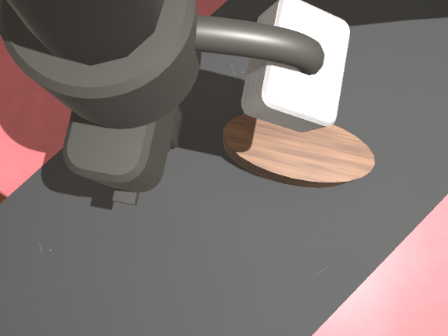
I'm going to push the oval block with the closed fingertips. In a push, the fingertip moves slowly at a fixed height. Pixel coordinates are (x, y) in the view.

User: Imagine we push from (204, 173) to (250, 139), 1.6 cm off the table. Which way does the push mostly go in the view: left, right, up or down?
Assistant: right

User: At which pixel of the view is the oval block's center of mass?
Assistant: (294, 151)

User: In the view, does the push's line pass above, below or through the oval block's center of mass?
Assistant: Above it

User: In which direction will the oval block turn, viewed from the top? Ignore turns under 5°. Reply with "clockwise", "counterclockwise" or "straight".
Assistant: clockwise
